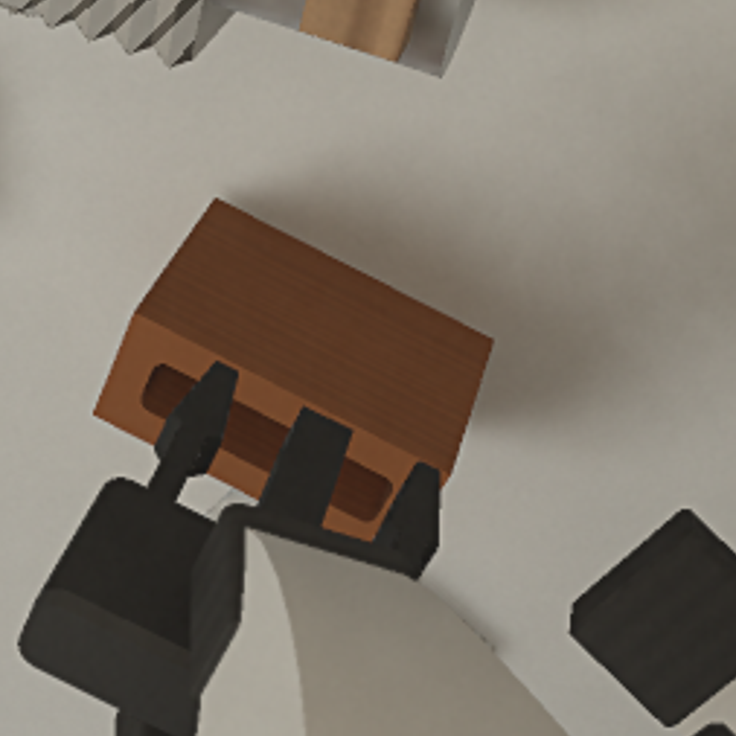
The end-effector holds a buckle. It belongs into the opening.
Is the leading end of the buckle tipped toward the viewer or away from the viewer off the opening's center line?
Away

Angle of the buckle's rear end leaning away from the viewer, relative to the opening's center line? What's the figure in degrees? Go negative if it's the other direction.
-7

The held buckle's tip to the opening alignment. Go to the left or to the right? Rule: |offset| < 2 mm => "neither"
Left

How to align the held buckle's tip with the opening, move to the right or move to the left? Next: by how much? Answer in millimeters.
5 mm left

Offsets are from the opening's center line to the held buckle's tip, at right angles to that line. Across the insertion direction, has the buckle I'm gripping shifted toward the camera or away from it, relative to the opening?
It has shifted toward the camera.

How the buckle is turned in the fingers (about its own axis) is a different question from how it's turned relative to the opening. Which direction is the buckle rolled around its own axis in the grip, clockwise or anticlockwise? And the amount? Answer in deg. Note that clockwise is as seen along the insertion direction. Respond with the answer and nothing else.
0°
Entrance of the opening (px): (265, 443)
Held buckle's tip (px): (317, 437)
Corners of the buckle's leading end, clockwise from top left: (215, 359), (443, 471), (417, 513), (194, 403)
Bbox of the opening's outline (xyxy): [136, 359, 398, 526]
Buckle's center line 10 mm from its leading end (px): (299, 485)
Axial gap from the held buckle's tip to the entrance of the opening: 9 mm
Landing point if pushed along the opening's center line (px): (338, 391)
